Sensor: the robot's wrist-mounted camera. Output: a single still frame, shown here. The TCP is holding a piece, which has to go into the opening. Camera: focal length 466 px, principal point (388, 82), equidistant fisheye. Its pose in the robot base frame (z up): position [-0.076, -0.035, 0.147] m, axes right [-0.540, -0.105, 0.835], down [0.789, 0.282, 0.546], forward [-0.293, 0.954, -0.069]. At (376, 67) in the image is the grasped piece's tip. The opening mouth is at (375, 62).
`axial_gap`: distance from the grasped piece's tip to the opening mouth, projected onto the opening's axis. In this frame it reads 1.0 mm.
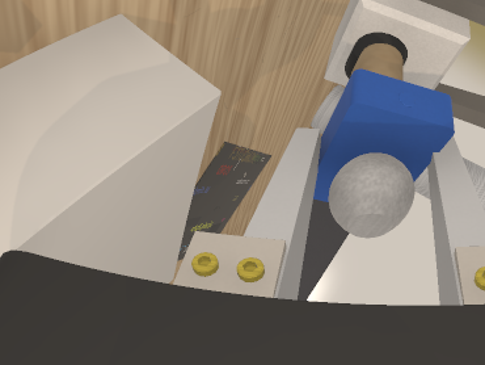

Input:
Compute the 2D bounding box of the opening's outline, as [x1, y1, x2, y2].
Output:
[346, 33, 406, 88]
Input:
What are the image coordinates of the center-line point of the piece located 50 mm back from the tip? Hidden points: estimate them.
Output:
(370, 212)
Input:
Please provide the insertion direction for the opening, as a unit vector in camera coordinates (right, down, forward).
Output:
[0.08, -0.71, 0.70]
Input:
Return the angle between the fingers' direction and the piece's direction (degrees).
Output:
19.0 degrees
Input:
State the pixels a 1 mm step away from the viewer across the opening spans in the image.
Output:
2.3
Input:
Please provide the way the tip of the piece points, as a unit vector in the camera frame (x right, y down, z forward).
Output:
[0.01, -0.72, 0.70]
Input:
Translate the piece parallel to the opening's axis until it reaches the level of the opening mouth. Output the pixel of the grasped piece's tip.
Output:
(376, 65)
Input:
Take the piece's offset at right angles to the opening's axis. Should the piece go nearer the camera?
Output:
Yes
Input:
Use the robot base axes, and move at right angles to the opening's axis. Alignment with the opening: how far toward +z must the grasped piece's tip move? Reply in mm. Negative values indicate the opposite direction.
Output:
-1
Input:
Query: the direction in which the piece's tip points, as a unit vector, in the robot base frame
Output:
[-0.78, 0.46, -0.43]
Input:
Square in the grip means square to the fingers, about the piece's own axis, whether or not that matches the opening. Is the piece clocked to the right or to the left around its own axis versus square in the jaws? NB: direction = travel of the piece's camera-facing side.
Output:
right
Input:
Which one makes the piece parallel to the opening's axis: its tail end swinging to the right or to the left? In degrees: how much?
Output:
left, 4.0 degrees
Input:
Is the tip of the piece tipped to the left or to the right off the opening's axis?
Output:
left
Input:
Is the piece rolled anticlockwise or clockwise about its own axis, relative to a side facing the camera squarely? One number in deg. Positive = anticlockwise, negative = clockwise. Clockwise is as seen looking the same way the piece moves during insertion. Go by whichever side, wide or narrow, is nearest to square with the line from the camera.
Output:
-19.3
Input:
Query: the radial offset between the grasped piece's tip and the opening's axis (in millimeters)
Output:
1 mm
